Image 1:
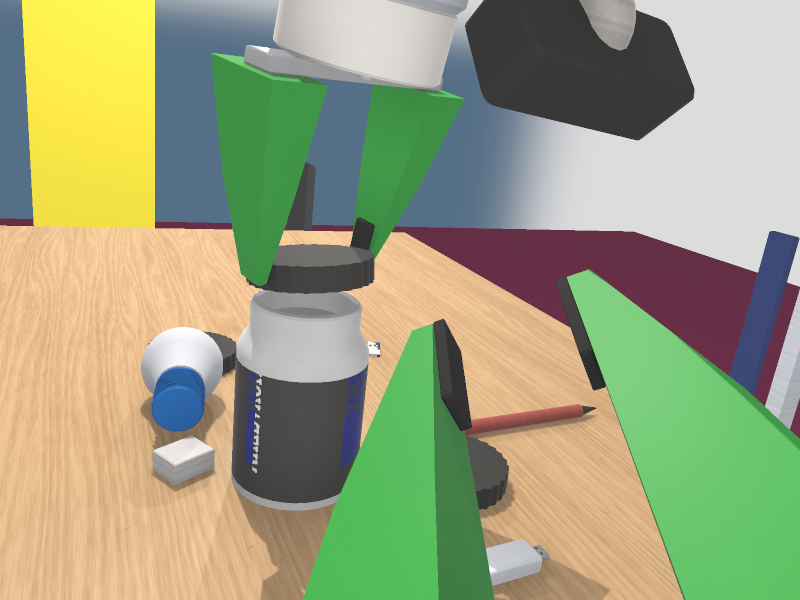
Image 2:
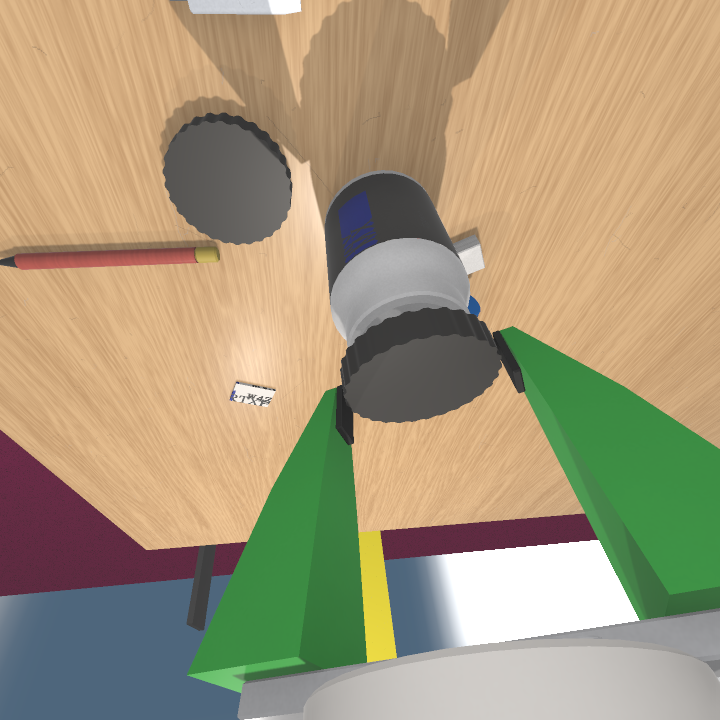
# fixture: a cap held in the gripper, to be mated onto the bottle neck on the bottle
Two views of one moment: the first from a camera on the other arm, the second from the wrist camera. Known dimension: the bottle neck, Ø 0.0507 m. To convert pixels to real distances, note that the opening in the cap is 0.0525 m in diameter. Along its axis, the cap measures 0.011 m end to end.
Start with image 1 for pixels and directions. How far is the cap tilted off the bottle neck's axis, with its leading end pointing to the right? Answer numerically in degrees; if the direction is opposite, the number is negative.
+5
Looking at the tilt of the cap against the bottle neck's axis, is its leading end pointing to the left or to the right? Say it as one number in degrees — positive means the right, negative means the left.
+5
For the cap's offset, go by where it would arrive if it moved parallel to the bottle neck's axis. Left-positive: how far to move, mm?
1 mm
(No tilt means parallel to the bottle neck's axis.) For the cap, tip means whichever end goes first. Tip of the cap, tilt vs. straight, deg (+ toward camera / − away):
4°
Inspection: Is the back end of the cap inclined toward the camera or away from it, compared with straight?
The back end is inclined 4° away from the camera.
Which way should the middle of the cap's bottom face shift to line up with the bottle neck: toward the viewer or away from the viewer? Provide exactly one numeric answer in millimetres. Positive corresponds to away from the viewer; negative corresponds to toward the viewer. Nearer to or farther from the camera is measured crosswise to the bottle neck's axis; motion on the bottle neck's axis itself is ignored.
+1
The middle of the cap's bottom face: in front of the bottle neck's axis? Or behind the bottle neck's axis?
In front
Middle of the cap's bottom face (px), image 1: (311, 279)
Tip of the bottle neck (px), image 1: (307, 300)
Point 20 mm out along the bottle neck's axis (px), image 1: (310, 258)
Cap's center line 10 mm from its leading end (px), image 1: (310, 257)
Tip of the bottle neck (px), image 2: (410, 343)
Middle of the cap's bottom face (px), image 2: (415, 360)
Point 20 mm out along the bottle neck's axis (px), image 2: (421, 382)
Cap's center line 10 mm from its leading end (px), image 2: (421, 382)
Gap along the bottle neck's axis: 11 mm
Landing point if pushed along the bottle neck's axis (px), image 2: (409, 340)
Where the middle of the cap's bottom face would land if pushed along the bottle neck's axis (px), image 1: (309, 301)
